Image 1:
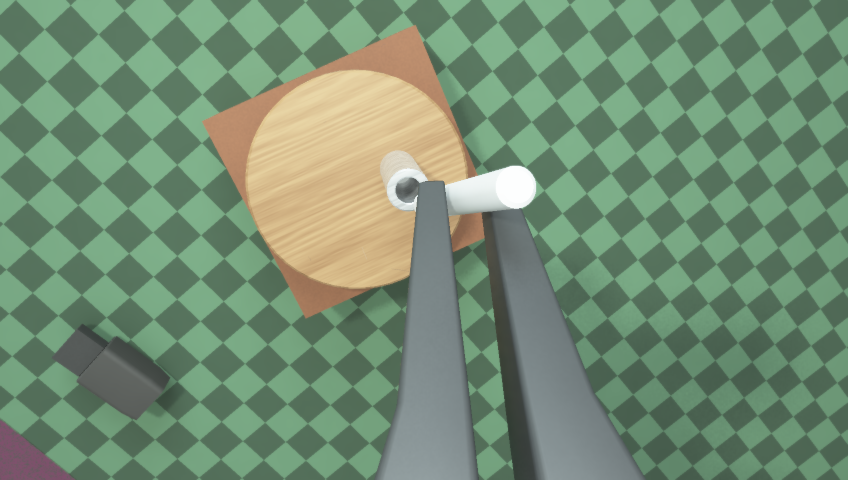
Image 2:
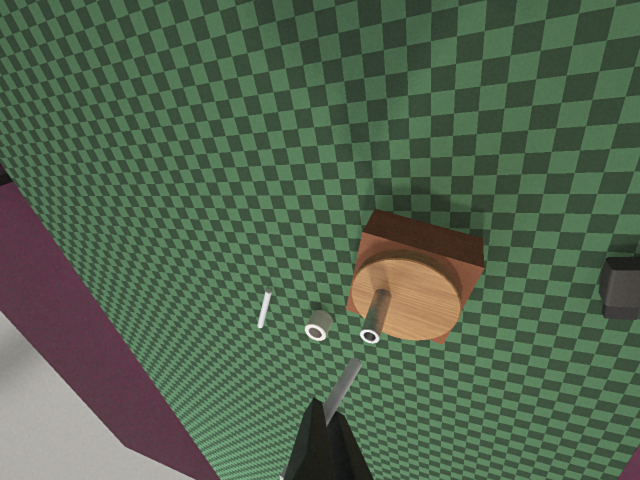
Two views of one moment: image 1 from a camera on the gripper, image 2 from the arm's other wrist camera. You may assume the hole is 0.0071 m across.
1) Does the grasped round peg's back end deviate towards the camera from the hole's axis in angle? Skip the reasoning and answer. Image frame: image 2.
no
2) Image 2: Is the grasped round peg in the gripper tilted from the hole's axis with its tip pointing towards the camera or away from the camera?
towards
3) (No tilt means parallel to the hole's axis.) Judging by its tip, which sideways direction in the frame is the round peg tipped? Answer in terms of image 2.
Right
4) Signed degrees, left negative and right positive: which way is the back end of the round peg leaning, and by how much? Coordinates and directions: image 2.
-11°
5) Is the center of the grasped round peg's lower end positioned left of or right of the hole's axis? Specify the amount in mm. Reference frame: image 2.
2.3 mm left
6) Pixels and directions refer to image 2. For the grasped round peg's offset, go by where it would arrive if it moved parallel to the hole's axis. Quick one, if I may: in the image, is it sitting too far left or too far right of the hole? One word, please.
left
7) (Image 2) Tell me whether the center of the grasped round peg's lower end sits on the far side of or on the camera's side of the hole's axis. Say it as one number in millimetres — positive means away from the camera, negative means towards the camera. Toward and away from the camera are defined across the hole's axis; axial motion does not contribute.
-0.8
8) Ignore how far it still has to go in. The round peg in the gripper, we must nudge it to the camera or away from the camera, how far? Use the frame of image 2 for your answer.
Away from the camera, 0.8 mm.
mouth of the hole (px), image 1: [408, 190]
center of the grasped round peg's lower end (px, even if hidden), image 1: [426, 204]
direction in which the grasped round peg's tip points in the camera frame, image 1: [-0.22, -0.01, 0.98]
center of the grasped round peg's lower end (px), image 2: [357, 360]
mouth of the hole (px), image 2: [369, 336]
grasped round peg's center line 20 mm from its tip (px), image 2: [337, 393]
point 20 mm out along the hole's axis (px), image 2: [360, 365]
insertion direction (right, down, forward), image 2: [0.36, -0.53, 0.77]
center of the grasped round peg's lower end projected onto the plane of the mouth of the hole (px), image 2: [366, 334]
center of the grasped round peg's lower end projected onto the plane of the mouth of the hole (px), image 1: [417, 189]
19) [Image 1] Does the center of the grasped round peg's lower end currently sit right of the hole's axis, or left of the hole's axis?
right
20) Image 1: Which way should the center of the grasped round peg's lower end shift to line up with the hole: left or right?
left
